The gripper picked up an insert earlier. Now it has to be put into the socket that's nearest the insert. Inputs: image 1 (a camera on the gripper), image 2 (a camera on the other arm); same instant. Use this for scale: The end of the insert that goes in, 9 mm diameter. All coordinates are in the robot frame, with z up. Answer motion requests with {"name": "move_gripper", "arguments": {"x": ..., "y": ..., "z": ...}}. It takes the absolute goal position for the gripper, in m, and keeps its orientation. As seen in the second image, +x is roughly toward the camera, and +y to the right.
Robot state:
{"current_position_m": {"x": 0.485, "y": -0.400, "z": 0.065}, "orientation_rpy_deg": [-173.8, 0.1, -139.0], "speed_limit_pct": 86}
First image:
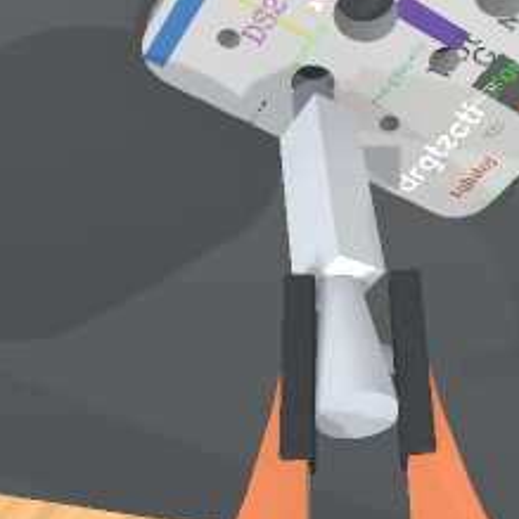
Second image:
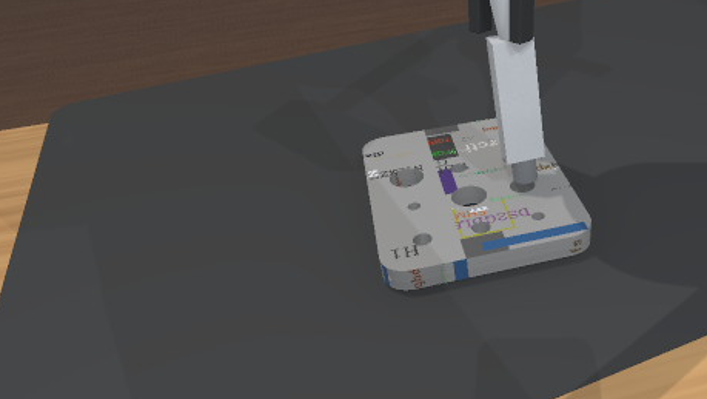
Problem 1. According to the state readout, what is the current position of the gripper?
{"x": 0.485, "y": -0.400, "z": 0.065}

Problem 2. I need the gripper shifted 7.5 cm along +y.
{"name": "move_gripper", "arguments": {"x": 0.485, "y": -0.325, "z": 0.065}}

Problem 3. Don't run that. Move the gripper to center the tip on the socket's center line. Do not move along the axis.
{"name": "move_gripper", "arguments": {"x": 0.486, "y": -0.401, "z": 0.065}}

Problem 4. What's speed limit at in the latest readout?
86%
